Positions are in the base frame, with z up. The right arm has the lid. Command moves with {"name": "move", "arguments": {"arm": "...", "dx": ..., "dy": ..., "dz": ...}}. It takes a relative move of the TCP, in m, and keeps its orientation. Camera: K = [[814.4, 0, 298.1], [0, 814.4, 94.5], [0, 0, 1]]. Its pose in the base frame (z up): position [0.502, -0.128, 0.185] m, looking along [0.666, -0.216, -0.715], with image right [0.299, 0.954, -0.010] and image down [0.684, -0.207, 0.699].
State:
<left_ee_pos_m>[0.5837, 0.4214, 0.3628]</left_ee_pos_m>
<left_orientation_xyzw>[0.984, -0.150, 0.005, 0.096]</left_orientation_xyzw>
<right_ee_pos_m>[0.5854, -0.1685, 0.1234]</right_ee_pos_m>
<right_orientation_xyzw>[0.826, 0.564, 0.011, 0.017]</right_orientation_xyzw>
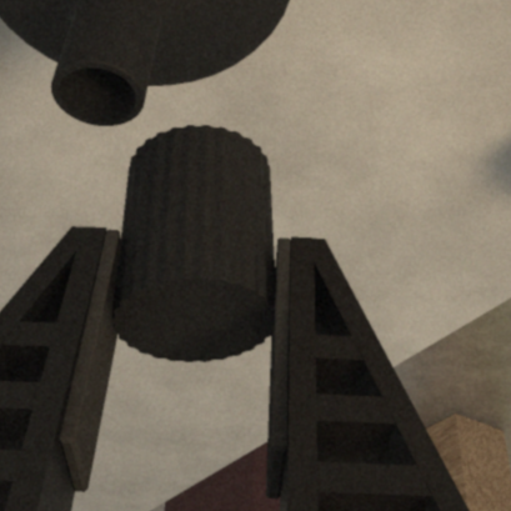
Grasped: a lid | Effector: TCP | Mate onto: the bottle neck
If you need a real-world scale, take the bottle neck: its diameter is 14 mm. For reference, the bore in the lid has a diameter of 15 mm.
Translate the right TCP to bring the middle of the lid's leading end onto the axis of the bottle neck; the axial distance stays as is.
{"name": "move", "arguments": {"arm": "right", "dx": -0.0092, "dy": -0.0139, "dz": 0.0000}}

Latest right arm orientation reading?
[0.826, 0.564, 0.011, 0.017]
